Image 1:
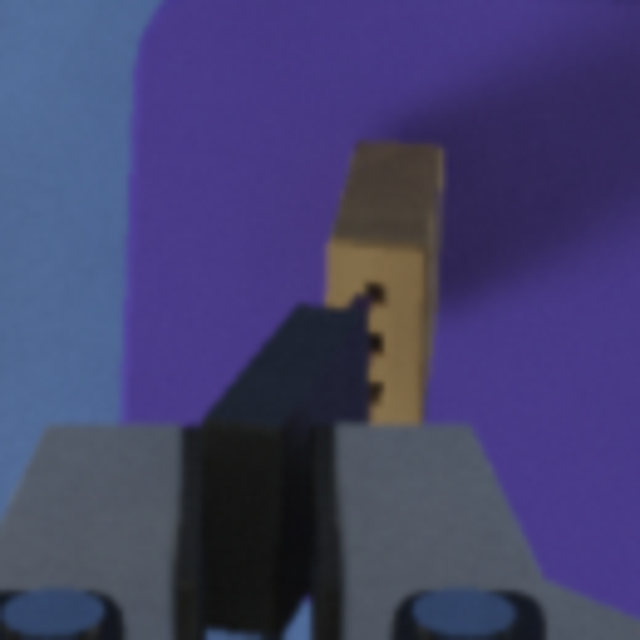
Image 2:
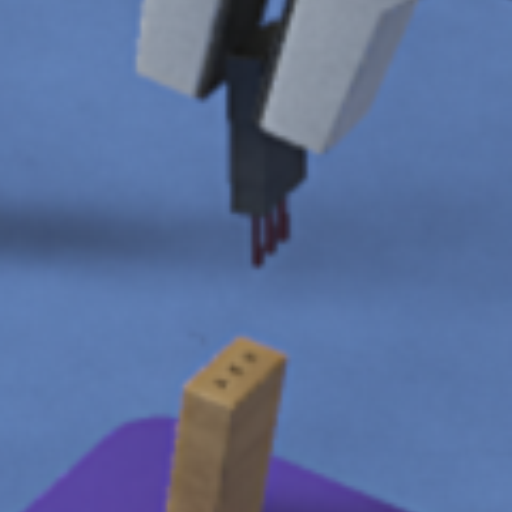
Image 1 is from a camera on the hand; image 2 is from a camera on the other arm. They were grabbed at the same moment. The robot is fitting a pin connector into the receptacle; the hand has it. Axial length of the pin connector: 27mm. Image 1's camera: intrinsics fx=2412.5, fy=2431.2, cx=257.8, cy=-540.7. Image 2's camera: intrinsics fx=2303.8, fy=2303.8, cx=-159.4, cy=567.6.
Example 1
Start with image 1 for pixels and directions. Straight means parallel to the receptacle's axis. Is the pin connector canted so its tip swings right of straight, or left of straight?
Right

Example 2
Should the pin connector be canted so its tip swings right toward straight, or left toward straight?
Left

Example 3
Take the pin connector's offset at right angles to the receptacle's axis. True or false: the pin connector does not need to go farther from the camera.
False

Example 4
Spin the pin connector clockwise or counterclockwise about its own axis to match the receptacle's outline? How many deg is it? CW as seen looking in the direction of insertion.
clockwise, 2°
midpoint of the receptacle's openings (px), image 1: (374, 344)
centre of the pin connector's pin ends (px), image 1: (363, 356)
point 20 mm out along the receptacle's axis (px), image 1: (353, 458)
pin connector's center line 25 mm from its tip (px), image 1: (252, 513)
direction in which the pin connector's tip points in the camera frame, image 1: [0.29, 0.01, 0.96]
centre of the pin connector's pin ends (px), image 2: (270, 253)
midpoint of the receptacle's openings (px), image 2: (236, 369)
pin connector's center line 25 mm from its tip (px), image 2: (266, 57)
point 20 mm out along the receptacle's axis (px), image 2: (258, 230)
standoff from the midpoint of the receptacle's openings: 15 mm
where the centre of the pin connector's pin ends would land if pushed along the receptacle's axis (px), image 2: (254, 353)
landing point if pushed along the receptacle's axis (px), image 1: (378, 281)

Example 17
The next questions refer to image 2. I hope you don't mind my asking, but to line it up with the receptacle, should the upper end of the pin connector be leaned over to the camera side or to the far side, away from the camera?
Camera side

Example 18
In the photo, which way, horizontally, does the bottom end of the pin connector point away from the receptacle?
Right

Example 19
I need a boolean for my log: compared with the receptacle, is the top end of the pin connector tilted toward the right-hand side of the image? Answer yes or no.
no
